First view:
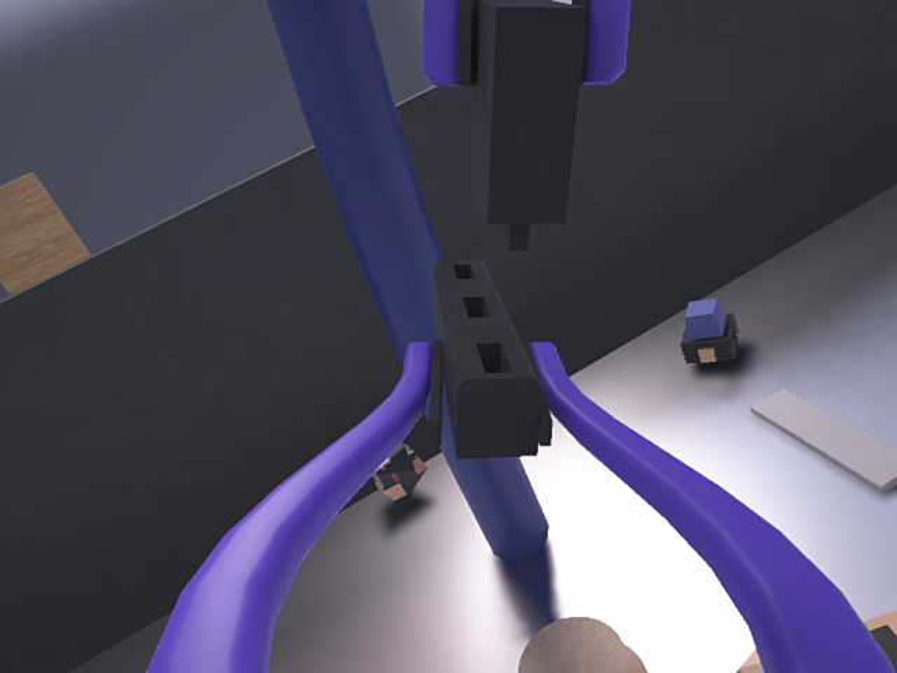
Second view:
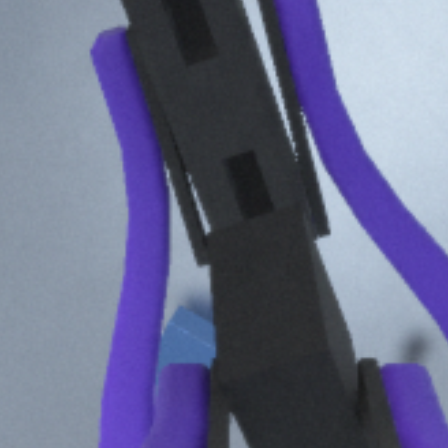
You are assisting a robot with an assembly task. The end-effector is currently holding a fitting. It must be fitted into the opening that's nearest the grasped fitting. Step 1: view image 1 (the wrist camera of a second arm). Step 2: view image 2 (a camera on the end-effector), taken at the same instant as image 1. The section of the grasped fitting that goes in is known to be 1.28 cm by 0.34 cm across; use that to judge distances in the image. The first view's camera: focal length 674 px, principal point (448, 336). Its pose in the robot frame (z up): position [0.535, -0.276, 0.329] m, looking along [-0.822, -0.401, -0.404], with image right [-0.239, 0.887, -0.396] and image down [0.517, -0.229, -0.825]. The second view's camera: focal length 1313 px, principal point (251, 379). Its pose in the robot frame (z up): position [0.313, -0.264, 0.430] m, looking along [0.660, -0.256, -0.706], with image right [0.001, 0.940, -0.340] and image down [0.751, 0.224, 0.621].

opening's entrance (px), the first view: (493, 357)
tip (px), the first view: (512, 238)
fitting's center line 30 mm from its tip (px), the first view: (522, 63)
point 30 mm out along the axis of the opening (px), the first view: (497, 204)
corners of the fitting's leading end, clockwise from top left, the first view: (498, 227), (515, 227), (527, 250), (508, 250)
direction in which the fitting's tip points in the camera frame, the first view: [-0.01, 0.88, 0.48]
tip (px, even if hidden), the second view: (276, 258)
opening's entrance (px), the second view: (252, 196)
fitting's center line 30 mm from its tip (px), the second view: (297, 392)
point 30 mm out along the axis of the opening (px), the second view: (258, 285)
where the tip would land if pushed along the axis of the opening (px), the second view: (269, 191)
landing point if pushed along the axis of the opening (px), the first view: (507, 356)
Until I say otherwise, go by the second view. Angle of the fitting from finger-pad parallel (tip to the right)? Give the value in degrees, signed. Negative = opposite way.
-3
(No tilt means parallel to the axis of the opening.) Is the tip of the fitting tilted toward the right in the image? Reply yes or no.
no
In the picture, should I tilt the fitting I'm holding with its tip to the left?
No
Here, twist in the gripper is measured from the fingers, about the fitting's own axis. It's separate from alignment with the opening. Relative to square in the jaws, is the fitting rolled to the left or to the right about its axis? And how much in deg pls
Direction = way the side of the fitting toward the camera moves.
left, 20°
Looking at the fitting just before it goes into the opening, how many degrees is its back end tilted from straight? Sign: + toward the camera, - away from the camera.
-7°
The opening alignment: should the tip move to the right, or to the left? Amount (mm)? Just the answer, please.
left, 3 mm
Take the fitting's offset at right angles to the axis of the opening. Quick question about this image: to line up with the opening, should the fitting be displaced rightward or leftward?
It should be displaced leftward.
